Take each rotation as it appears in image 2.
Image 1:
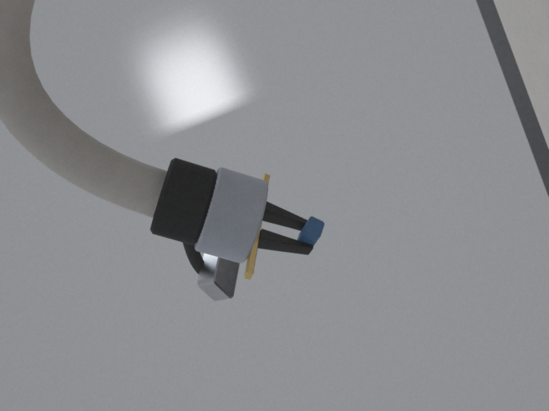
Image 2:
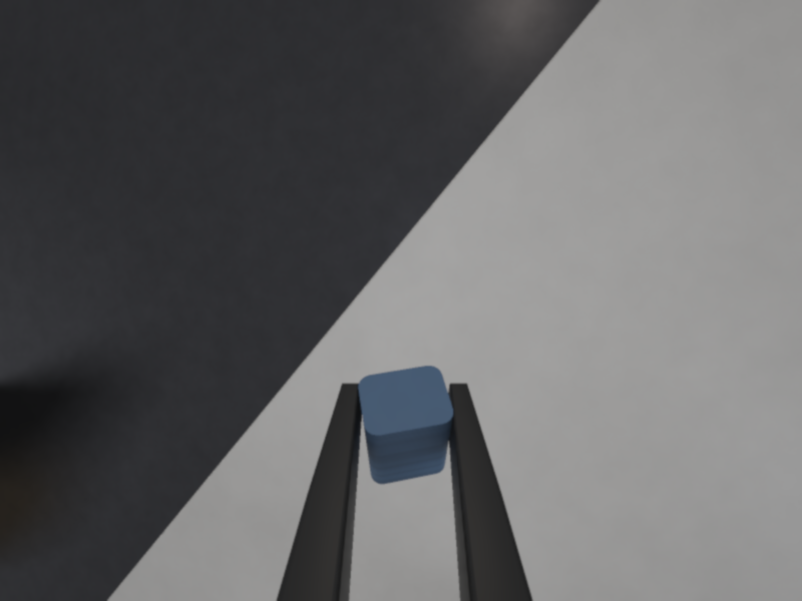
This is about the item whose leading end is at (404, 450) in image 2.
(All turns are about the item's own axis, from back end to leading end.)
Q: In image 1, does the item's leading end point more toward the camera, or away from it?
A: Toward
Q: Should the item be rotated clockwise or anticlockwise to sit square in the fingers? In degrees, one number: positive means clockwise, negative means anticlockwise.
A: 11
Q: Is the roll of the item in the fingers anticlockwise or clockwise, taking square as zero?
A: Anticlockwise
